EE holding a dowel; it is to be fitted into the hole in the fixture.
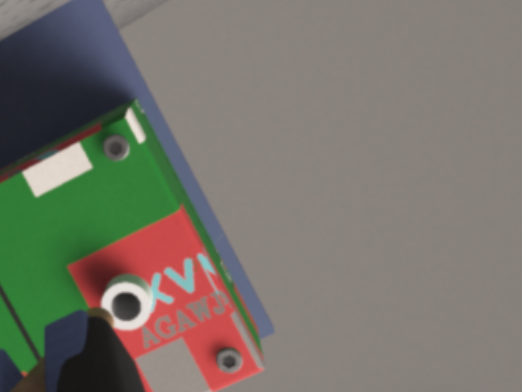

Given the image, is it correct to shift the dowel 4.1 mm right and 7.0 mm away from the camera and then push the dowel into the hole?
Not yet. Tilt the dowel's rear end 5° right and 6° away from the camera, pivoting on its tip. Then make that move, and guide it straight in.
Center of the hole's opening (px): (126, 306)
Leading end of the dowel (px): (97, 323)
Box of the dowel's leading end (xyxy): [80, 306, 114, 340]
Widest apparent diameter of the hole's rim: 31 px
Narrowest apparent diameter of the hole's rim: 29 px
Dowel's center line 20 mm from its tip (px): (77, 348)
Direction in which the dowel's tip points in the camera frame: [0.22, -0.09, 0.97]
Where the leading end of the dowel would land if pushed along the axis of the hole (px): (115, 268)
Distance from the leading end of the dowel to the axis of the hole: 8.1 mm
